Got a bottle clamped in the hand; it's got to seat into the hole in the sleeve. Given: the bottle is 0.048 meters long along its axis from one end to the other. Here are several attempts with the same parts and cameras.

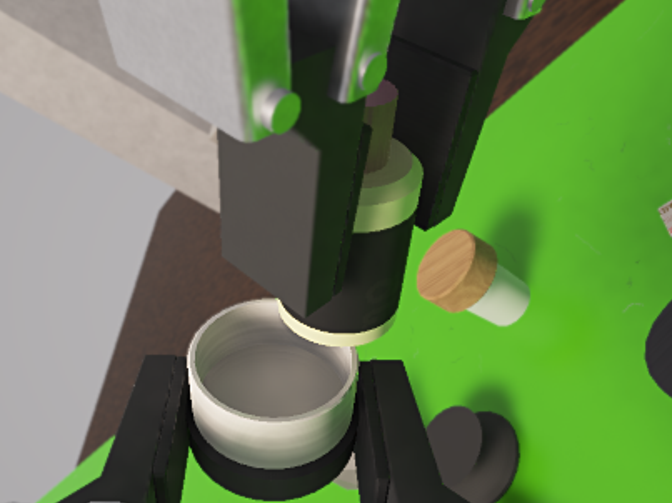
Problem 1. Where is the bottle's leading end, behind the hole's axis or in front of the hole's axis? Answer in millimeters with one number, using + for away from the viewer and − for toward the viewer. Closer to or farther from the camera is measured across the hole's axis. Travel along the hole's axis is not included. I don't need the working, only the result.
13.5
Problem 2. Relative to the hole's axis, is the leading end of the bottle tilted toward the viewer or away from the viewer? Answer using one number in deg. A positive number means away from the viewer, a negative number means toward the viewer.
0
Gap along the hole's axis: 0.2 mm

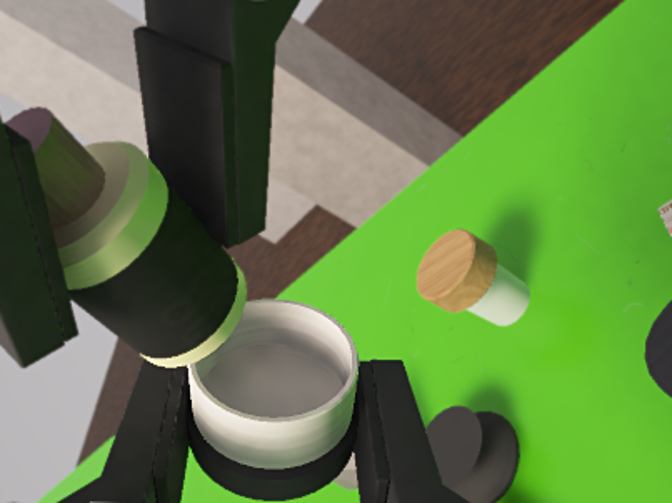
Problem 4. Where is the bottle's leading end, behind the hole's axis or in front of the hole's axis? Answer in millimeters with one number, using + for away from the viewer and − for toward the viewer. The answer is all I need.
4.3
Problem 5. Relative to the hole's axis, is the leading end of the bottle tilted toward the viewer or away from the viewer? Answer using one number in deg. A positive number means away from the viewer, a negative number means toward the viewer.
13
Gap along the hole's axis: 7.8 mm

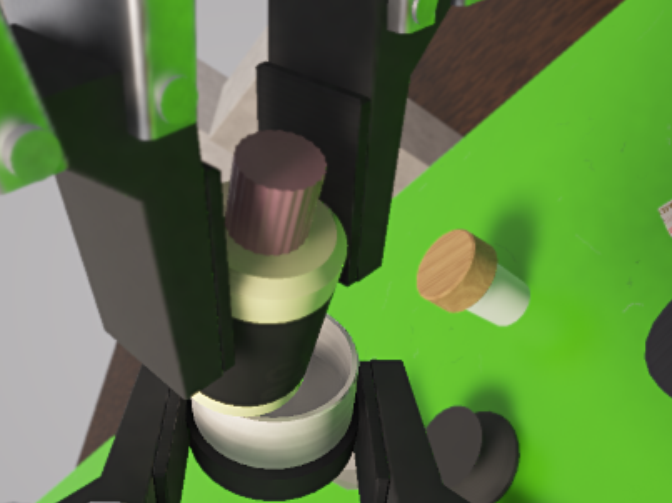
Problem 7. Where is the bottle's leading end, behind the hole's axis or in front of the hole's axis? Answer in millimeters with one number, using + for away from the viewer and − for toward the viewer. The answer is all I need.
-5.0
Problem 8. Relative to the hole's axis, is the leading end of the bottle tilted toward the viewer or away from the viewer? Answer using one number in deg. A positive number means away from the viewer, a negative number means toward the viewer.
9
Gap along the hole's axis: 3.1 mm

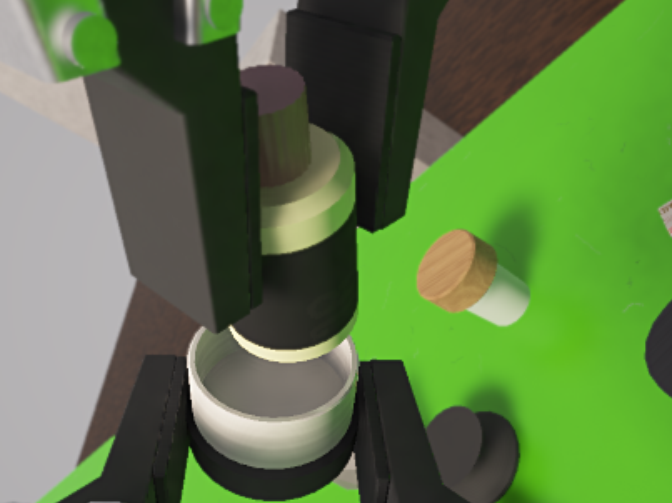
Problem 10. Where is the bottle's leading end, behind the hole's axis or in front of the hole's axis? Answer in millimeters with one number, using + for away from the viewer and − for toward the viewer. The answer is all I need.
2.5
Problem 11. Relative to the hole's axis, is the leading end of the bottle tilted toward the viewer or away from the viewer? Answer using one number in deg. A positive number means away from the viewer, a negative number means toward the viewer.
8
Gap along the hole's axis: 8.6 mm

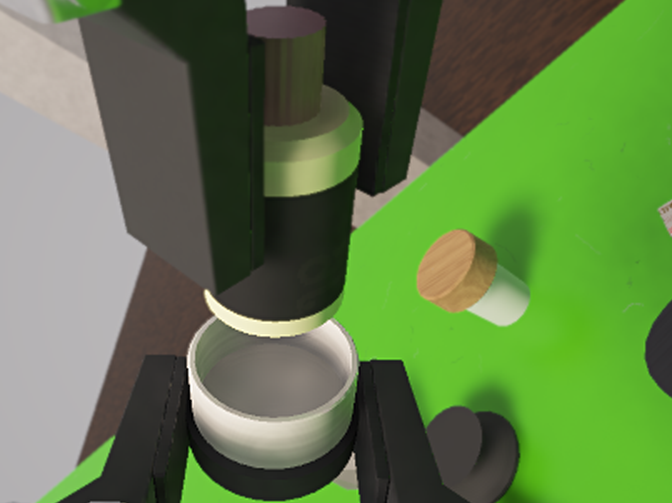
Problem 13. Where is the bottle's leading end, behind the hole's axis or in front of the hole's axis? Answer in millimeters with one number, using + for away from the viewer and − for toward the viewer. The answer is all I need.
0.0
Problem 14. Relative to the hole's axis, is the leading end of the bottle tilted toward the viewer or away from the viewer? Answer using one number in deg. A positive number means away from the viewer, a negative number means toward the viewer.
0
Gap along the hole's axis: 15.2 mm

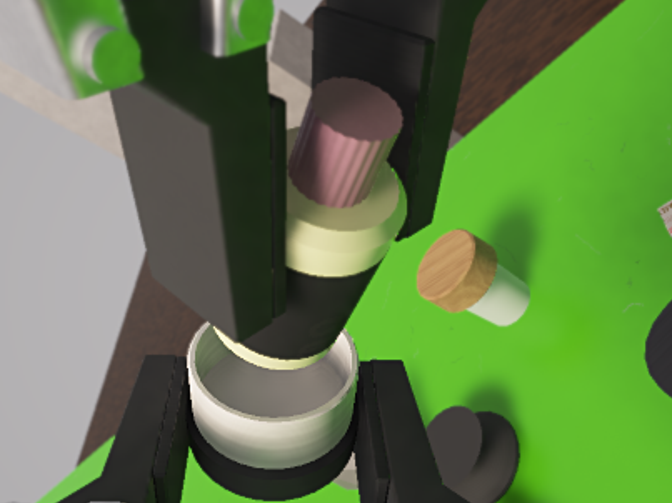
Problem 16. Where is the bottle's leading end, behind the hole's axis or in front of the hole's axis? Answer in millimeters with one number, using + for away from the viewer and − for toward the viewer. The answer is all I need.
0.0
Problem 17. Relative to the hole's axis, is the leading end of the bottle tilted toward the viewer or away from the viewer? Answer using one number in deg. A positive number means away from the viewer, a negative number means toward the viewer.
13
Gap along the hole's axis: 10.3 mm

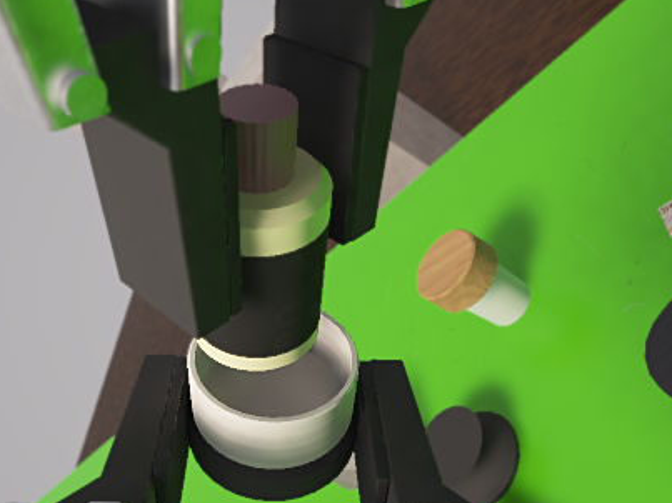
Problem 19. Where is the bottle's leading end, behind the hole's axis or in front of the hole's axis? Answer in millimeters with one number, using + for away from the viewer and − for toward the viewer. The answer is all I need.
4.4
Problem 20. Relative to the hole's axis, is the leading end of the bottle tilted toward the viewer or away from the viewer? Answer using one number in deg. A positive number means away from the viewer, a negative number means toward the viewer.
2
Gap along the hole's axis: 2.6 mm

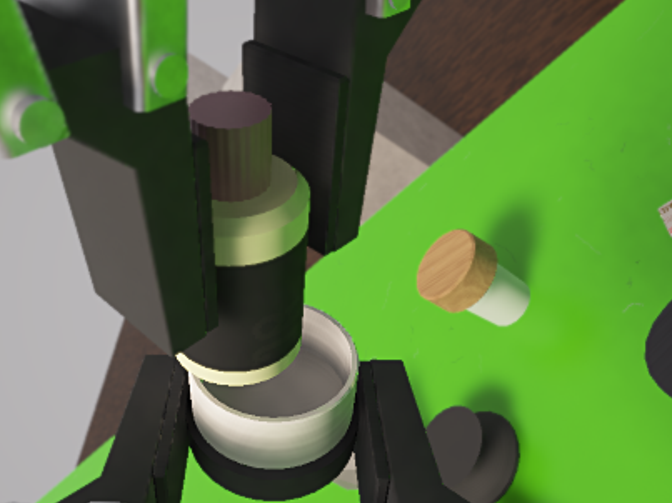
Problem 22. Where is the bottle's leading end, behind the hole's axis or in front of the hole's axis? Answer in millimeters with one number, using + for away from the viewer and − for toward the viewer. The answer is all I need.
0.5
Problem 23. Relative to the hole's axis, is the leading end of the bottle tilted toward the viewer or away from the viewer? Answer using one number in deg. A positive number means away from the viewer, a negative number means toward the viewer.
0
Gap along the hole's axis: 2.7 mm
